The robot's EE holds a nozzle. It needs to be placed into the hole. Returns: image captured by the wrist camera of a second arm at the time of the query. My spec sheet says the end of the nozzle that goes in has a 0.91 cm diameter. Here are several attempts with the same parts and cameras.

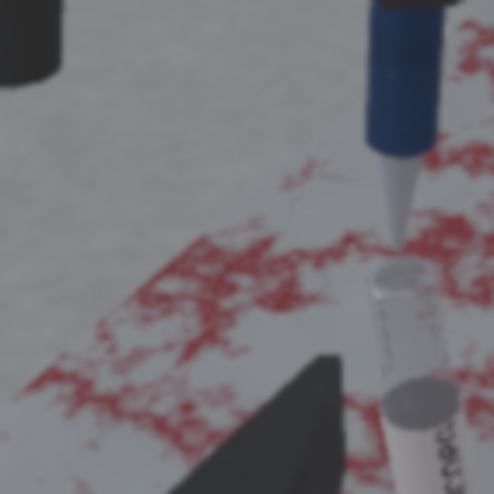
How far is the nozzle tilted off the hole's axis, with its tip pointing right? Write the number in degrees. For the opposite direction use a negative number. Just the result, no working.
-10

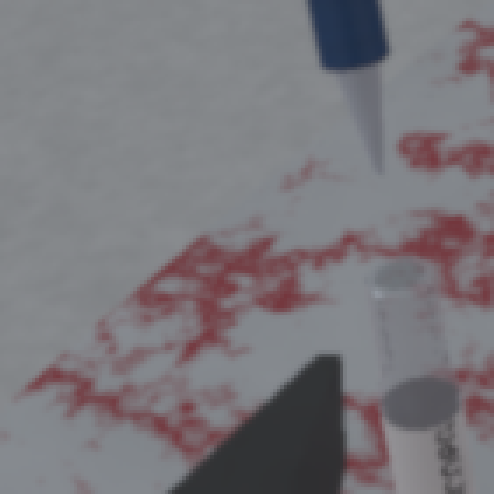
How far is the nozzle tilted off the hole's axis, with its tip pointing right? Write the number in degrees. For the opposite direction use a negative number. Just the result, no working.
+3

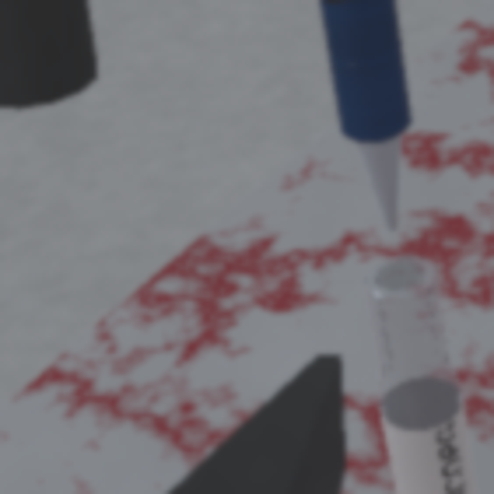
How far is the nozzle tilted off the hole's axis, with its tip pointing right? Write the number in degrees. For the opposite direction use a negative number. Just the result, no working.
0

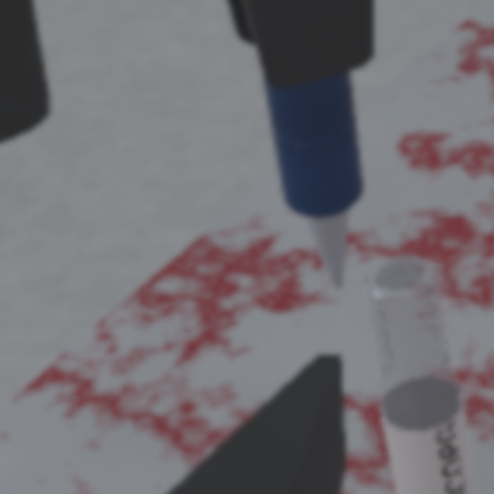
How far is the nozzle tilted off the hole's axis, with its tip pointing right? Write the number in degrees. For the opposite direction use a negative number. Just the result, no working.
-2
